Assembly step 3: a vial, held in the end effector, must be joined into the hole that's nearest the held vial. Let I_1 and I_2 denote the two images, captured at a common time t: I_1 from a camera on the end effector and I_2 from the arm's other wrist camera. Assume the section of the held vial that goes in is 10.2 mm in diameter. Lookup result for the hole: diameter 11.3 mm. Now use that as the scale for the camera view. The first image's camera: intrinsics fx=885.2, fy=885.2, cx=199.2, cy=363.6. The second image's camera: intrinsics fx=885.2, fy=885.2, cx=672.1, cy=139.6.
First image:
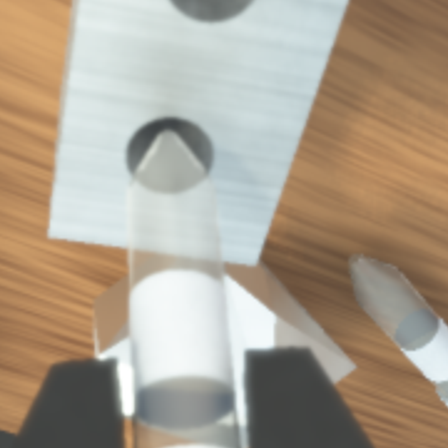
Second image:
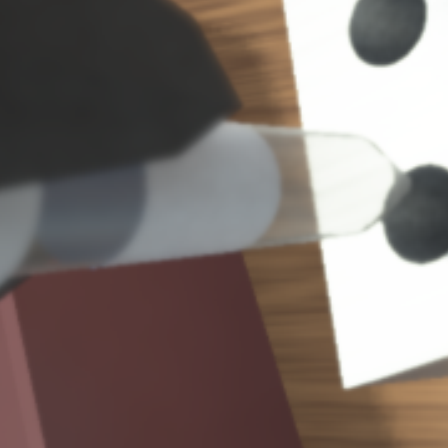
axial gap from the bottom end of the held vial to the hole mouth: 2 mm
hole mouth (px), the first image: (169, 157)
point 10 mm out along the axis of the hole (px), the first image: (173, 203)
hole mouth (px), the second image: (424, 213)
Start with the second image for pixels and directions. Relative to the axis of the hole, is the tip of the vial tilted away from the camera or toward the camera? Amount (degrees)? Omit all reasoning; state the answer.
away, 7°
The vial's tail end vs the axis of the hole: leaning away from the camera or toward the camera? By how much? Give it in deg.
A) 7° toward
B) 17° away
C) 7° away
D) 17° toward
A
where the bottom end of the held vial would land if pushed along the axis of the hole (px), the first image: (167, 131)
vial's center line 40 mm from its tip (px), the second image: (54, 190)
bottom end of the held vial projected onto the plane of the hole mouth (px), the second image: (410, 185)
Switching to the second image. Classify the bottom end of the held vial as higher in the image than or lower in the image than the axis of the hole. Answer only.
higher
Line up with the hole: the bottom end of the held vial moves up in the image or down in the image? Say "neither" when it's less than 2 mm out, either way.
down
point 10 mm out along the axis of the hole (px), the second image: (362, 202)
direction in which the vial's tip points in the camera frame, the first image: [-0.06, -0.83, 0.56]
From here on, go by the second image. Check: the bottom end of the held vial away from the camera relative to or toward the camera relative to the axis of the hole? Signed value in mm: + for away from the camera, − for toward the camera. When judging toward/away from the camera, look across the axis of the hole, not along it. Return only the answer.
3
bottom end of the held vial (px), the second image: (400, 183)
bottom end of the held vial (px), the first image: (167, 139)
